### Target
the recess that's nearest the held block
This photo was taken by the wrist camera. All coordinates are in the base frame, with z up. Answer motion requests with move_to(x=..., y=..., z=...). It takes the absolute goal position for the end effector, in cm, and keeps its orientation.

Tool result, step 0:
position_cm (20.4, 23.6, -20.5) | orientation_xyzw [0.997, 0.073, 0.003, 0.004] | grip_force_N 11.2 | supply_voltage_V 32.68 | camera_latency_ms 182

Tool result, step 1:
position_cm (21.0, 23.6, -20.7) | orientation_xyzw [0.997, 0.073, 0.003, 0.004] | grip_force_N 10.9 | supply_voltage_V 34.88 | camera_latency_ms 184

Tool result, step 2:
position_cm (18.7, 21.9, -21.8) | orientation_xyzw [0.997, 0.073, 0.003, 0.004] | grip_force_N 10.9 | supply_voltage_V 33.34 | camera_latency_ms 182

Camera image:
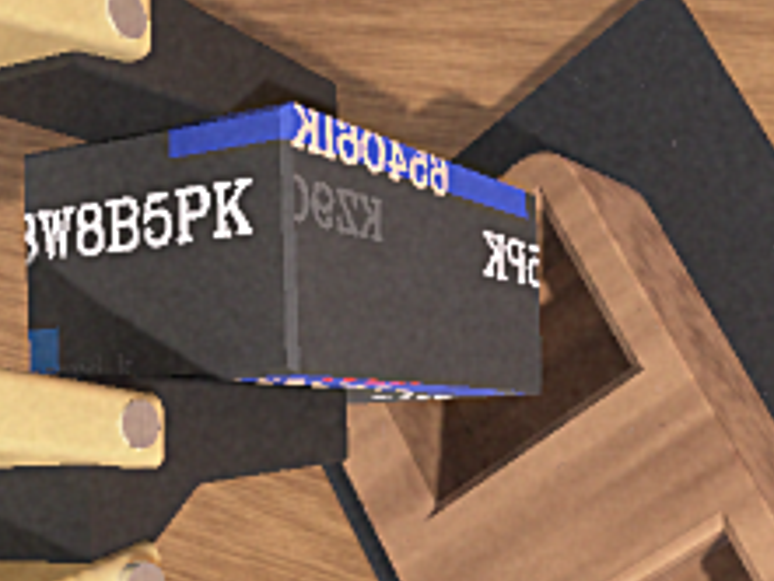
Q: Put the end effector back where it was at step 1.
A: move_to(x=21.0, y=23.6, z=-20.7)
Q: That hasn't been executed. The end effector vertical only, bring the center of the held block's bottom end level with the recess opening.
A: move_to(x=18.7, y=21.9, z=-22.8)
